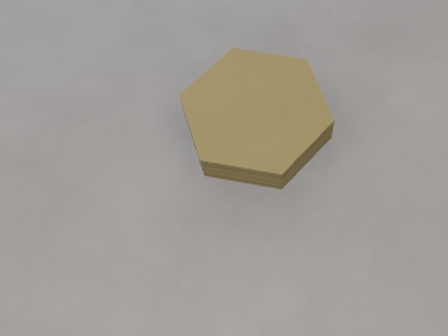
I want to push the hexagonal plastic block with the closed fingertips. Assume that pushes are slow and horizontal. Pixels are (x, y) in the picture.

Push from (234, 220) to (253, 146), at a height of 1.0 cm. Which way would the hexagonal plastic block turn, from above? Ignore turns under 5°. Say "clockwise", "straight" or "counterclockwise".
straight
